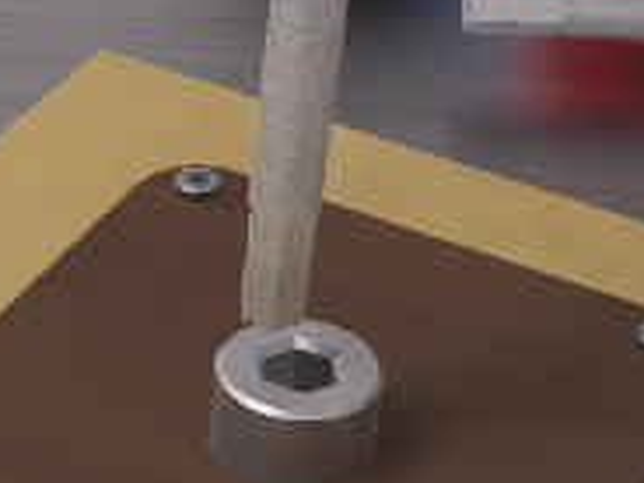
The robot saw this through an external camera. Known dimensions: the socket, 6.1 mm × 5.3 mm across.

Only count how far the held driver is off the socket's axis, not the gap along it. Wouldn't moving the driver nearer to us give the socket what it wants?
No
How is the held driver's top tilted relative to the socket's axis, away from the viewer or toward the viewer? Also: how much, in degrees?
Toward, 1°
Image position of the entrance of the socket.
(300, 364)
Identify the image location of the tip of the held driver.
(271, 313)
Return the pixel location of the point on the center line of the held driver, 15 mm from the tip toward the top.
(292, 142)
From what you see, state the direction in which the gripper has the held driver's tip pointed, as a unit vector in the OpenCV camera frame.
[-0.12, 0.86, 0.49]
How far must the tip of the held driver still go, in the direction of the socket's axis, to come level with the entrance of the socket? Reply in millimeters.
4.9 mm
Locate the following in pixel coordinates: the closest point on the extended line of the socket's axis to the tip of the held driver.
(306, 310)
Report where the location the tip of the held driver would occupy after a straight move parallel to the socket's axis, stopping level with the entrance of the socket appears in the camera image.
(266, 368)
